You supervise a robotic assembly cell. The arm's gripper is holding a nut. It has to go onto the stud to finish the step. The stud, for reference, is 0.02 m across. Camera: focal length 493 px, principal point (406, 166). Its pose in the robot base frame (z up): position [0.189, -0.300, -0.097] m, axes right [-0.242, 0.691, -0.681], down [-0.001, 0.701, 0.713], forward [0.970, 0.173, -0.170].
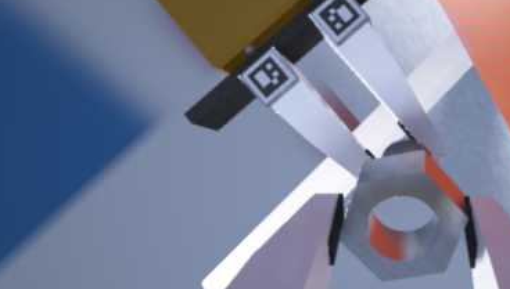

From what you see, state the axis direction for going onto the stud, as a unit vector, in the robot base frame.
[0.97, 0.15, -0.18]

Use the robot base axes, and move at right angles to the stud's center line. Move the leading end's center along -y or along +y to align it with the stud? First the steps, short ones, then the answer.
Move right ≈ 0.8 mm, along [-0.24, 0.69, -0.68]
Move toward the bottom of the picture ≈ -10.8 mm, along [0.02, 0.71, 0.71]
y: 0.8 × 0.69 + -10.8 × 0.71 = -7.1 mm
=> -y

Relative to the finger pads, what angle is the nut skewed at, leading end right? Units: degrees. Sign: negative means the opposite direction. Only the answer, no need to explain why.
1

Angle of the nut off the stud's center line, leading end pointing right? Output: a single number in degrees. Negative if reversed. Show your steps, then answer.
Leading end at (404, 202)
10 mm back along its center line: (403, 217)
If it were straight, that would be at (404, 205)
The difference has a component of 1.0 px left
At about 3.45 px/mm, that's 1.0 / 3.45 = 0.3 mm
Its back end leans asin(0.3 / 10) = 2° that way, so its leading end points right
=> 2

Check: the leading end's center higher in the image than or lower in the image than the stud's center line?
lower

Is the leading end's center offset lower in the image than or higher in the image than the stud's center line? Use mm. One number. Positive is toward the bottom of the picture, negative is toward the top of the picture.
10.8

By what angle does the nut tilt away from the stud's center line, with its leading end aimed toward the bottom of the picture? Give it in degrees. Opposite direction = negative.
-21

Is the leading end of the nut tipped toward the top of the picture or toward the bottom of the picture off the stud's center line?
up

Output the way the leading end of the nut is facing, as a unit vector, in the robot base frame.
[0.89, -0.08, -0.44]
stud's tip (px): (406, 165)
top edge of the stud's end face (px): (406, 140)
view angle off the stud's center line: 1°
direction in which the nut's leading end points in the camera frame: [0.03, -0.37, 0.93]

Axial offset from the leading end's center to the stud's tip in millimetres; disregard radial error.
Hard to tell when looking along the axis: about 10 to 29 mm. A side view would help.
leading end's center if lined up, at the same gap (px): (406, 167)
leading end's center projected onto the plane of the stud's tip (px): (404, 195)
